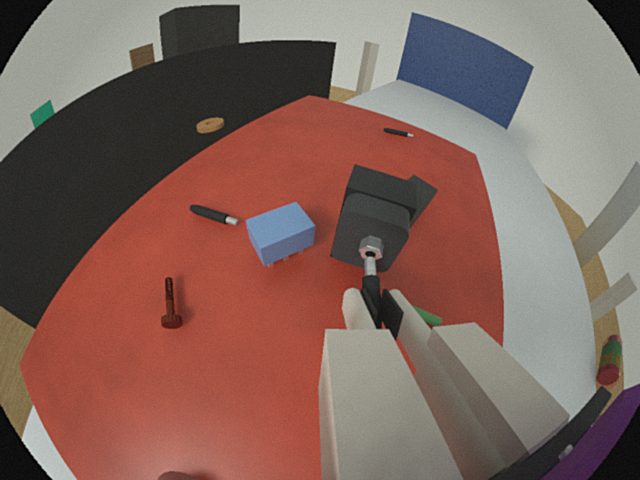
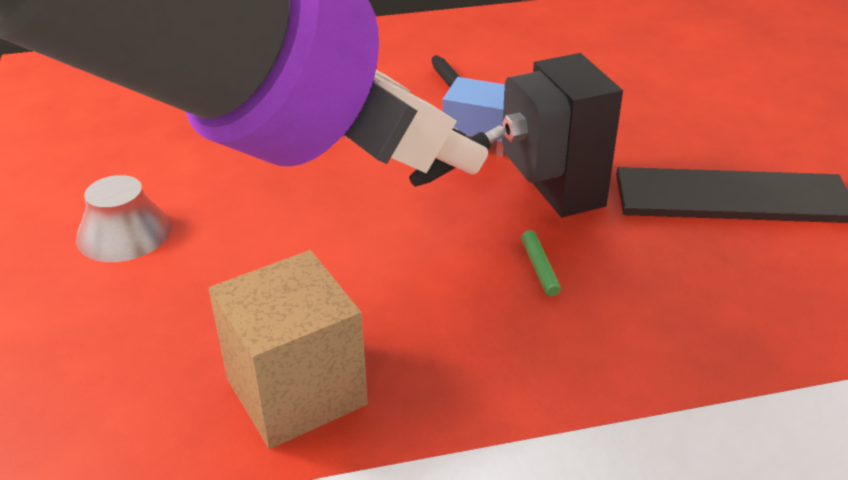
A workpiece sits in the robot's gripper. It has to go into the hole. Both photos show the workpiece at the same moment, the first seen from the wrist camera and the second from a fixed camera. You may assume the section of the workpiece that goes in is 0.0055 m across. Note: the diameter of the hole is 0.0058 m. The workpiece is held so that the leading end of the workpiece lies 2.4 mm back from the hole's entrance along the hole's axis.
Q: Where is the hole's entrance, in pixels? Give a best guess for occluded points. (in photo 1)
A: (370, 254)

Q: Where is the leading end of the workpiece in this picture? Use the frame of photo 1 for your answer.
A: (369, 258)

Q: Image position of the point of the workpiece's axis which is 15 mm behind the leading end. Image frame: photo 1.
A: (371, 286)

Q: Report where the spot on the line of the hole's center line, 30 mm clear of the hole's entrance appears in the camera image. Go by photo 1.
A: (358, 306)

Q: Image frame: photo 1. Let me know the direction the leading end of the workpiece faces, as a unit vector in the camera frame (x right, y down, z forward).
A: [0.04, -0.86, 0.51]

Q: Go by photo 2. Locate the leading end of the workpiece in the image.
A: (502, 130)

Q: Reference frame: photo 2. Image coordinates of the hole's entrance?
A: (507, 129)

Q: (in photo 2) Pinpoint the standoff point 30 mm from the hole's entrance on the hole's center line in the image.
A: (447, 141)

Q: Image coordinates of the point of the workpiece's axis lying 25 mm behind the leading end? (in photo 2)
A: (460, 154)

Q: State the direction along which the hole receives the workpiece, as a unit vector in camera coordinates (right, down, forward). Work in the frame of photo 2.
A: [0.93, -0.23, 0.28]

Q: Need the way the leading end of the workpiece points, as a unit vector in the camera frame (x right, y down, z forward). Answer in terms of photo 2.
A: [0.80, -0.48, 0.37]

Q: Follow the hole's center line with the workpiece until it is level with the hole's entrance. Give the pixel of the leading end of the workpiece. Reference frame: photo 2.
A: (507, 129)

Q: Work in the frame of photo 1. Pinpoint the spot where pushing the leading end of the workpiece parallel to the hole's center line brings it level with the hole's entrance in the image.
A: (370, 254)

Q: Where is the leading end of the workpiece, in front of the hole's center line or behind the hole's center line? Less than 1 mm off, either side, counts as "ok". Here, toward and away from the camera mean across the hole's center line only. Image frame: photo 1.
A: ok

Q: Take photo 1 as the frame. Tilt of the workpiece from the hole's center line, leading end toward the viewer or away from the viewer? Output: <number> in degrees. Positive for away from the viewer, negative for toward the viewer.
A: -11

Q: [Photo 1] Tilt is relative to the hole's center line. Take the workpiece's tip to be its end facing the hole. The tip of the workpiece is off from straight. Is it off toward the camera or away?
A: toward
